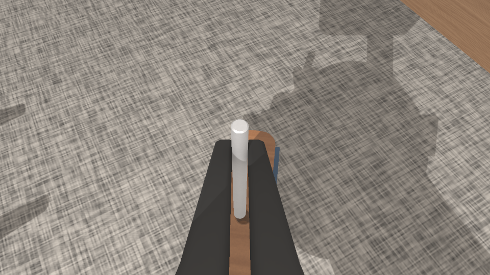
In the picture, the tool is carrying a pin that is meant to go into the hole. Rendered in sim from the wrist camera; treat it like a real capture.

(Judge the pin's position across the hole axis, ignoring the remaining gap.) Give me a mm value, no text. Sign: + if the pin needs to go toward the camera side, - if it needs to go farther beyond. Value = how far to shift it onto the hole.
-2
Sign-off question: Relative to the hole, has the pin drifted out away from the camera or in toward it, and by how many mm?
In toward the camera, 2 mm
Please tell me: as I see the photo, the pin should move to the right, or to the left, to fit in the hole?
To the right
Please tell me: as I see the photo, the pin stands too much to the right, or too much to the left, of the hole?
Too much to the left
